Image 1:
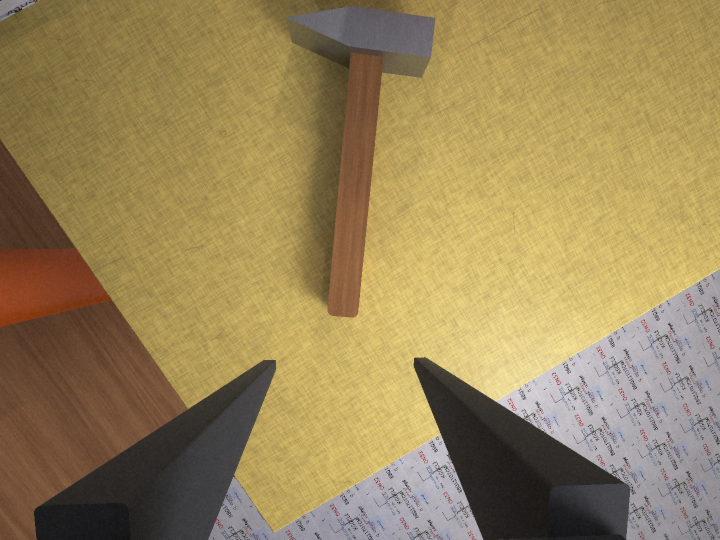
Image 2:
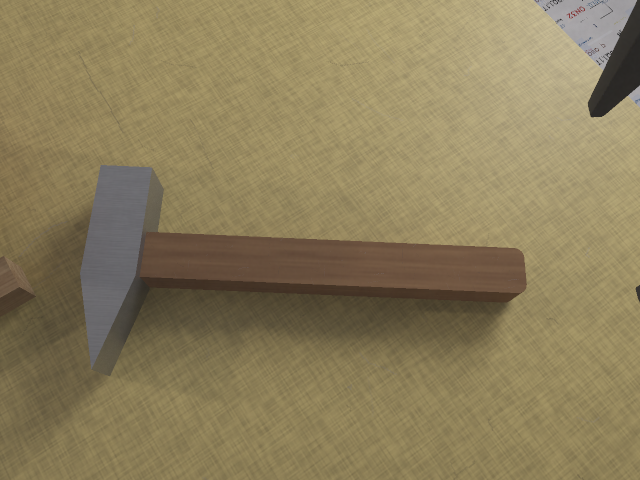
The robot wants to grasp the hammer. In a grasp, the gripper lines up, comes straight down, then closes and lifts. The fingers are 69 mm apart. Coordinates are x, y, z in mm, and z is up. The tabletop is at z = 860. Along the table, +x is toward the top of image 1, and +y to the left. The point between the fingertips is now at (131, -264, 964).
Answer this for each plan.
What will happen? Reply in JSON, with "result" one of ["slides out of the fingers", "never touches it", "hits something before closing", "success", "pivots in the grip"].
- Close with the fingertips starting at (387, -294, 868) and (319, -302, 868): {"result": "success"}
